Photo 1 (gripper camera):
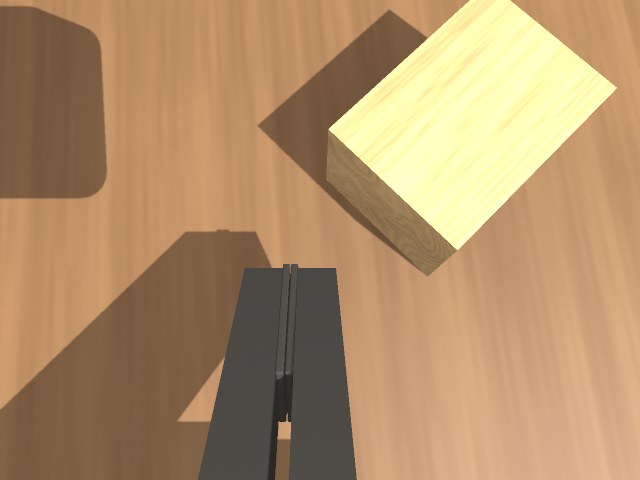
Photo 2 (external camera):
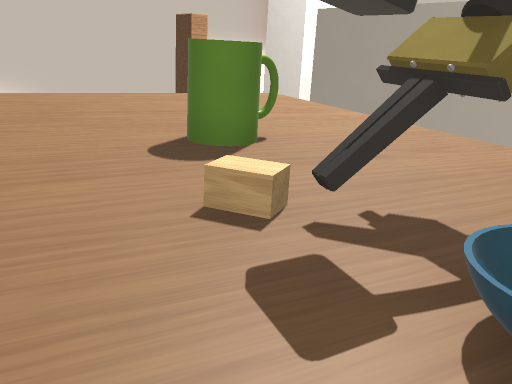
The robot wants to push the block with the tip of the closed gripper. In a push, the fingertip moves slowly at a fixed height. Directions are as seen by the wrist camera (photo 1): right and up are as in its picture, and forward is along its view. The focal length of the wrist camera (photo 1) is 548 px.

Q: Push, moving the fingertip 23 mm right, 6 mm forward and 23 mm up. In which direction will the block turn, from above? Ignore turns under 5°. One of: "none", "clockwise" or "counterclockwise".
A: none

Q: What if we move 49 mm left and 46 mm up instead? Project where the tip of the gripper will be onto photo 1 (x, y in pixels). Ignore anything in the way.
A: [31, 46]
